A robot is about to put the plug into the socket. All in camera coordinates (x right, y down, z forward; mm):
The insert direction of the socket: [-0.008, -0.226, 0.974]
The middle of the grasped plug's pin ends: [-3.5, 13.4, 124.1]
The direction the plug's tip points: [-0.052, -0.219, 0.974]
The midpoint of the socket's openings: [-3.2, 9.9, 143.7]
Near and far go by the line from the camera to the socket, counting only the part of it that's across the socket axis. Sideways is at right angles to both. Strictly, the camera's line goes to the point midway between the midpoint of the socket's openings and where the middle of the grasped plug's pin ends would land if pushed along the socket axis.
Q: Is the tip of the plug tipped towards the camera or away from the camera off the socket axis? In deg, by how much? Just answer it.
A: Away, 0.5°
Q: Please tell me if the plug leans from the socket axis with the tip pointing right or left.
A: Left
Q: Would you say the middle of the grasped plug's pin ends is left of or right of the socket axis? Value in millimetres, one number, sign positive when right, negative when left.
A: 0
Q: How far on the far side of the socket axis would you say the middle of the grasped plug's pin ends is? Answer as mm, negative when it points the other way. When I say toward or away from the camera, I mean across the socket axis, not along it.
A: -1
